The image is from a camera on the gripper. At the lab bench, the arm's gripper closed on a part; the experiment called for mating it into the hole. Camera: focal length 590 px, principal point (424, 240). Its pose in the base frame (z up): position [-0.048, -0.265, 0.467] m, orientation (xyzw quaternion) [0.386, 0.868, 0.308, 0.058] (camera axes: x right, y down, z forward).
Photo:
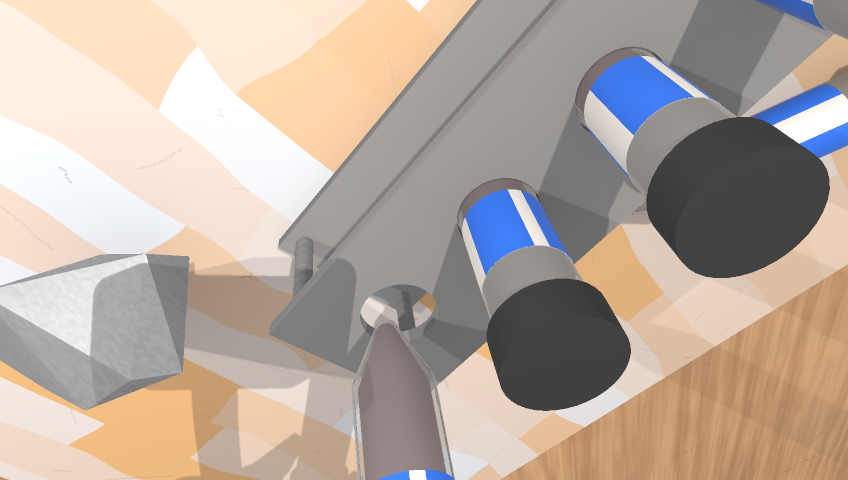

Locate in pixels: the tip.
(385, 325)

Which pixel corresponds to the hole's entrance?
(399, 314)

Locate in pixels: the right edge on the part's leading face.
(395, 324)

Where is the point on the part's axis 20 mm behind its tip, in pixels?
(395, 399)

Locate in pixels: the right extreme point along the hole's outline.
(437, 308)

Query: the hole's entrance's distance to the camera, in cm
14.7 cm

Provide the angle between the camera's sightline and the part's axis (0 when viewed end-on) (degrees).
52

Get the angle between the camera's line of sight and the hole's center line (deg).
43

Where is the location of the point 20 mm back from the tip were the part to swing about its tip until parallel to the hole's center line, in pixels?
(393, 392)

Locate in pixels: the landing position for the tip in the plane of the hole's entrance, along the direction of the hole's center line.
(383, 310)

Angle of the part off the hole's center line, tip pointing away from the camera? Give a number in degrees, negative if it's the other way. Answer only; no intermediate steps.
-8

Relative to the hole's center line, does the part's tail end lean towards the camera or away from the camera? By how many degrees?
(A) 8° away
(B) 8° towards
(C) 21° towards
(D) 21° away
A

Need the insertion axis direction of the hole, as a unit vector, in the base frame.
[0.00, 0.00, -1.00]

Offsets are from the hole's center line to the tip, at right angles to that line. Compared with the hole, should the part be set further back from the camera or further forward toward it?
Further back

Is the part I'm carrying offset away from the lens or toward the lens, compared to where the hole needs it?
It's offset toward the lens.

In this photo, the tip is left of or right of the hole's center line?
Left

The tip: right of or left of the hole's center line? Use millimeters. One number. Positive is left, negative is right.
+3.6
